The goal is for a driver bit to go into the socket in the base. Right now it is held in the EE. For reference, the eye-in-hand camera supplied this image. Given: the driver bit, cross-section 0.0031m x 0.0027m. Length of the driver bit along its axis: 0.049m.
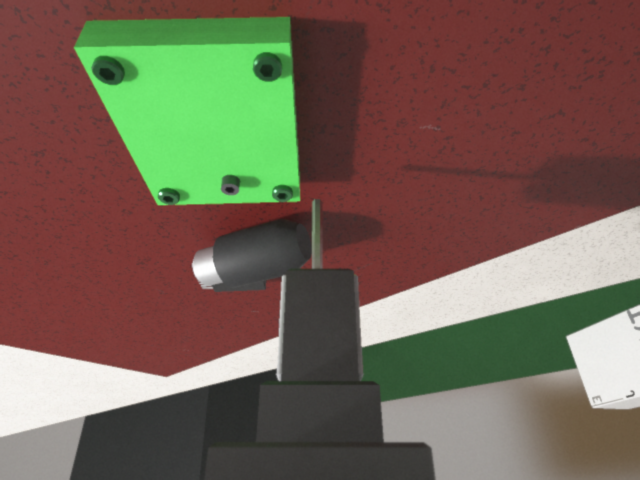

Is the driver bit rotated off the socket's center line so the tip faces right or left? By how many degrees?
Right, 2°
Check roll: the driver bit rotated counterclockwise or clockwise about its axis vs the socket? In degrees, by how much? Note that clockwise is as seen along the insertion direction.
Unclear from this view: somewhere between 5° clockwise and 32° counterclockwise. A closer look or another angle would help.
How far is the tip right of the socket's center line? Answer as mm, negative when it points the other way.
+27
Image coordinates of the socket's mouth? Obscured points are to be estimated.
[230, 189]
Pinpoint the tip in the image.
[317, 201]
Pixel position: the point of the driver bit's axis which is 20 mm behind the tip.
[317, 255]
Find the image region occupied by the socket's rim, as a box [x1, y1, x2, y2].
[224, 186, 235, 192]
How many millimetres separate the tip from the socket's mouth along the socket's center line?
3 mm
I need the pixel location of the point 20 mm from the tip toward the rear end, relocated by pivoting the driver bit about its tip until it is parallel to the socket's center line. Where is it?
[319, 255]
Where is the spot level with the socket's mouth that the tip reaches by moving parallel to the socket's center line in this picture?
[317, 193]
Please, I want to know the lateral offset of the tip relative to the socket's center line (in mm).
27 mm
